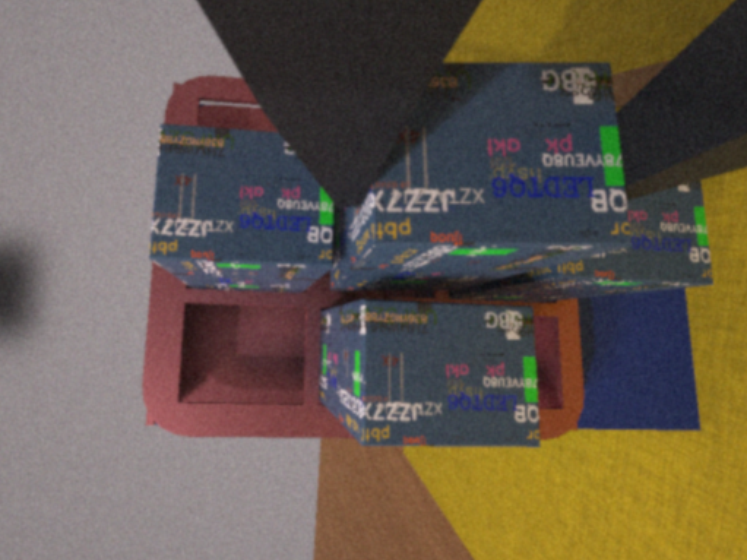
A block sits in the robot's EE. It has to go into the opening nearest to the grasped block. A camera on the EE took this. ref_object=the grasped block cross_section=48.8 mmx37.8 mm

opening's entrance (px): (379, 251)
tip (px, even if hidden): (388, 244)
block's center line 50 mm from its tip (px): (428, 209)
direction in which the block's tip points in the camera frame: [0.00, 0.14, 0.99]
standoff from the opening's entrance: 13 mm
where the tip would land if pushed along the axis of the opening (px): (379, 250)
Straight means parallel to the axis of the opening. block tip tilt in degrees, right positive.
5.4
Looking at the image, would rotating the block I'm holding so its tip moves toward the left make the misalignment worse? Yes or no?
No
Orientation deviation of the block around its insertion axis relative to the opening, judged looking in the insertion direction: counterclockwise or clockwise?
counterclockwise
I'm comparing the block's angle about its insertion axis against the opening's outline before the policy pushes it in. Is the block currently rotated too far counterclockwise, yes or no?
Yes.
